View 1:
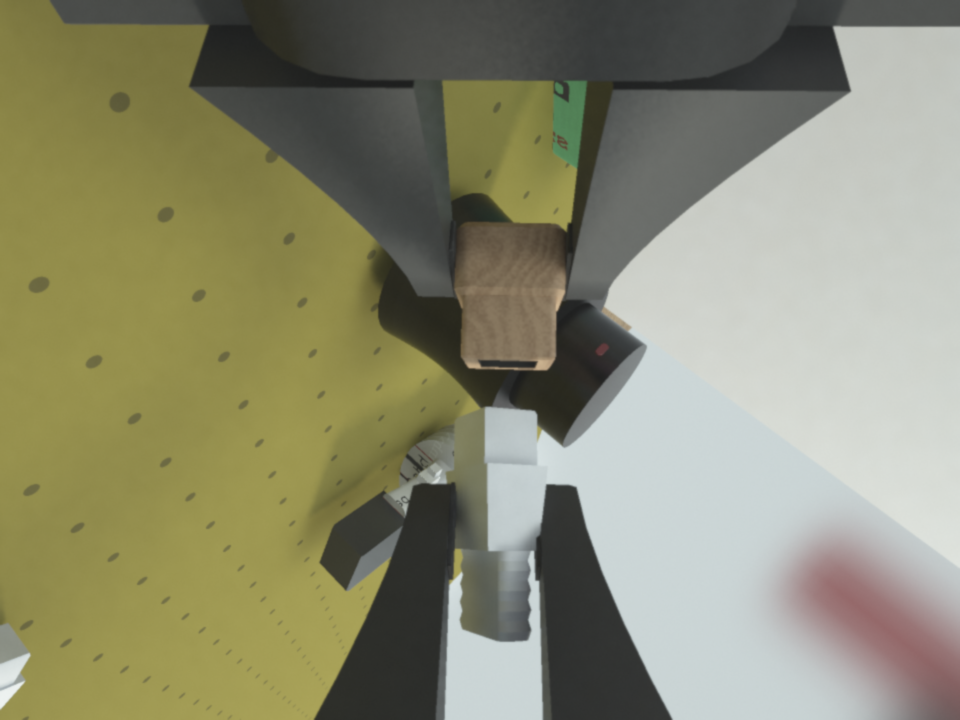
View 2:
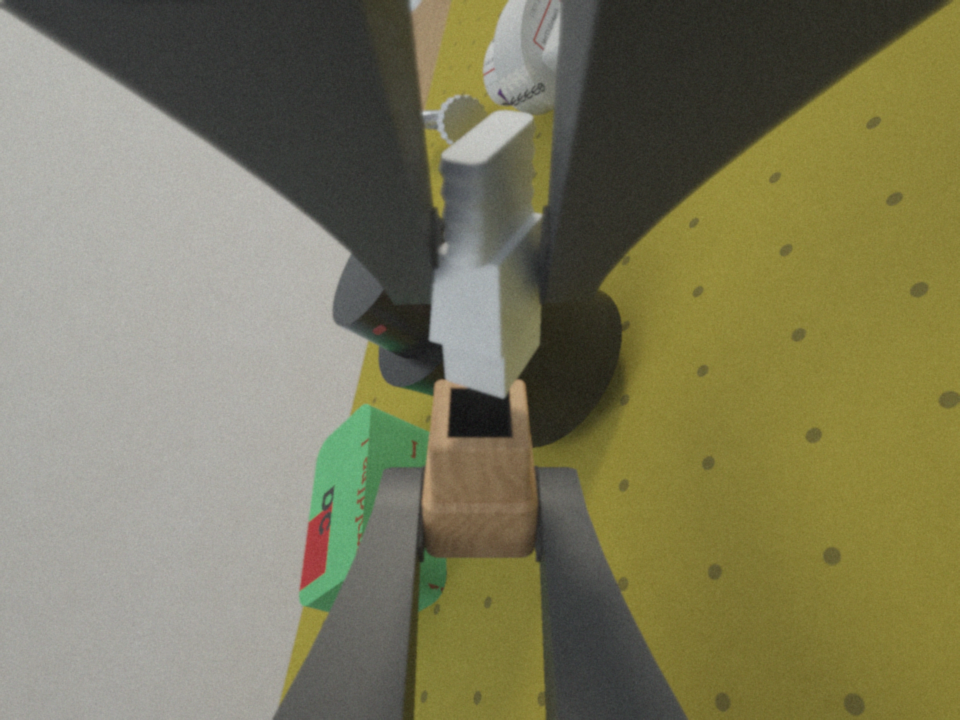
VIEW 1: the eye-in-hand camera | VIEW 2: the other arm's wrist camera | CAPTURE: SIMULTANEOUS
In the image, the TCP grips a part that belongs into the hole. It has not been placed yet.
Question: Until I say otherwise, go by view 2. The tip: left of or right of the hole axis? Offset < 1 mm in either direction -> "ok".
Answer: Right
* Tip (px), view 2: (493, 364)
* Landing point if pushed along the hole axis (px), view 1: (495, 364)
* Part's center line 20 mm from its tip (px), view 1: (493, 525)
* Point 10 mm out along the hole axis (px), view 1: (506, 417)
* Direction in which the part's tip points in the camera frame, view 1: [0.01, -0.97, 0.25]

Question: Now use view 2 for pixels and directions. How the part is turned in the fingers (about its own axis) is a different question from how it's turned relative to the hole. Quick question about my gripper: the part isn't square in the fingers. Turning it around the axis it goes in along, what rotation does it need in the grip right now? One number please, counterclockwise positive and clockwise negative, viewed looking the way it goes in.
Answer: 25°
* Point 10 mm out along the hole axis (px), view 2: (480, 361)
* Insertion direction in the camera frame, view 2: [0.00, 0.85, 0.52]
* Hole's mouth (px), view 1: (507, 364)
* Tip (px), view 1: (494, 414)
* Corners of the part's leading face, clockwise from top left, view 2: (485, 333), (537, 348), (503, 398), (448, 381)
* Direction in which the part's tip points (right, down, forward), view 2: [0.03, 0.77, 0.64]
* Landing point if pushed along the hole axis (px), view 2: (493, 411)

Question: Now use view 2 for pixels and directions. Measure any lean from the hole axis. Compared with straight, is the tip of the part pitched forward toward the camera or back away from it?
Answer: The tip is pitched back away from the camera.
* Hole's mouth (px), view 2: (480, 411)

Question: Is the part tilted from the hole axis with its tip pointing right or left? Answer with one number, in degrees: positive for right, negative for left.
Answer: 1

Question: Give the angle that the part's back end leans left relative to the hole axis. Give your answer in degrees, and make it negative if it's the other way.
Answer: 1

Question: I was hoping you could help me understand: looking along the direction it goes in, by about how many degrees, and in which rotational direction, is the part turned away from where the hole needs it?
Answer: 26° clockwise
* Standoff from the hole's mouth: 9.5 mm
